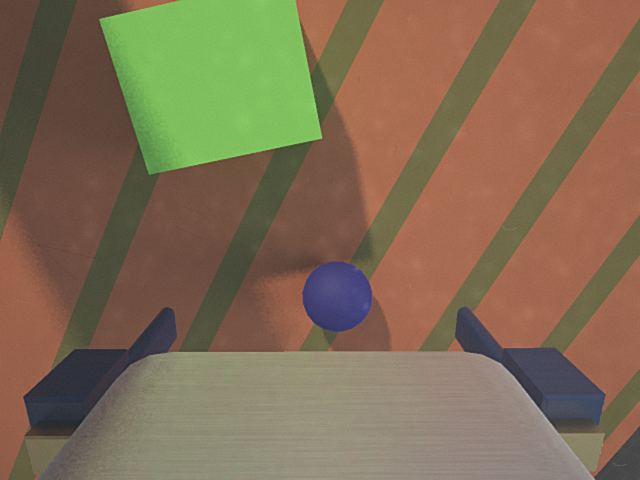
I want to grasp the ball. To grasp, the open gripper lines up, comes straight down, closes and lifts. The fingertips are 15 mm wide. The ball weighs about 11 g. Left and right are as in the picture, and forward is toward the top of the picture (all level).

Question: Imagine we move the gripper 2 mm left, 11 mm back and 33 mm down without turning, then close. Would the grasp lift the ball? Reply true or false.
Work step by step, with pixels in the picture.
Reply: Open fingertips: (197, 311) and (426, 311)
Their height above the table: 19 mm
Way in: clear.
The fingers overlap it by 14 mm from their tips.
Width at the pads: 31 mm
Once gripped, the pads press on it about 15° from head-on.
Weight: about 11 g
Center of mass: (337, 296), 7 mm horizontally from the middle of where it's gripped
The pads can hold that.
Answer: true

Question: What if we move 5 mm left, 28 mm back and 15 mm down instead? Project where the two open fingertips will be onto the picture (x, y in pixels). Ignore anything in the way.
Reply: (183, 365) and (428, 364)

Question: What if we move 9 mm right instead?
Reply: (199, 324) and (479, 323)

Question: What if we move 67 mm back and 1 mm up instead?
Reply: (191, 466) and (441, 464)

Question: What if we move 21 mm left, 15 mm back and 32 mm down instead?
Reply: (157, 320) and (385, 319)

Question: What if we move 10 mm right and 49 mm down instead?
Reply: (229, 277) and (443, 277)

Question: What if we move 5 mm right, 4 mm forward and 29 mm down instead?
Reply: (208, 284) and (446, 284)

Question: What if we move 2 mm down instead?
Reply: (177, 322) and (454, 321)

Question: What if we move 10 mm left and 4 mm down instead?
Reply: (152, 320) and (426, 319)
